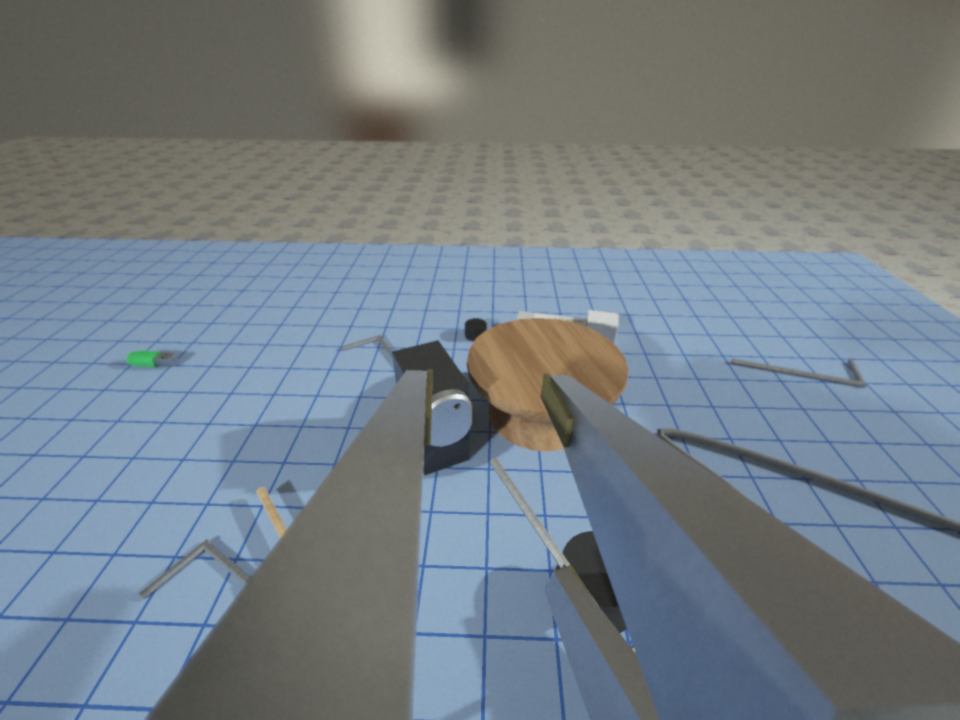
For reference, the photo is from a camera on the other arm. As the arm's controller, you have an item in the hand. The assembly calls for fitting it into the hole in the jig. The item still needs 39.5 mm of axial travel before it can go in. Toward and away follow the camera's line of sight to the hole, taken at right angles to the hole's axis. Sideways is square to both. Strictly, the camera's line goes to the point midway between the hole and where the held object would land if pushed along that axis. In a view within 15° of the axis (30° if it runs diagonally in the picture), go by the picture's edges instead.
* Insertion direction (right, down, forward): [-0.42, -0.54, 0.73]
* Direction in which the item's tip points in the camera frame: [-0.49, -0.62, 0.62]
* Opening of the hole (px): (457, 406)
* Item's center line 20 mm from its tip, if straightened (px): (515, 495)
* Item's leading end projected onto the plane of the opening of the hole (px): (457, 403)
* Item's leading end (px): (492, 460)
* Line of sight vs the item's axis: 62.9 deg

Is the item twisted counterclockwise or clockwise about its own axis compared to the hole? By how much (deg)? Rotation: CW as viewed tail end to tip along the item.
Hard to tell from this view: somewhere between 57.0 deg clockwise and 12.0 deg clockwise. A closer look or another angle would help.

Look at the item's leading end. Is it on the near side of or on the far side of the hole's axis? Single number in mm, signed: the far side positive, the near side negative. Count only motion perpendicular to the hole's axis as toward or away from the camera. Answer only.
-2

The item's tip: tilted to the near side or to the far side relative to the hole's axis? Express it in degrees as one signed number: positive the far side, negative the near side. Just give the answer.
-8.8

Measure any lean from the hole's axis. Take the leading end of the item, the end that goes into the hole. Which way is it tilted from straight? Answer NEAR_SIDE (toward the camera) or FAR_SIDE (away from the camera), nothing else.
NEAR_SIDE

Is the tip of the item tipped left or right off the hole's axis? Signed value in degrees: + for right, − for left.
-1.7

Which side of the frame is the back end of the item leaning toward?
Right
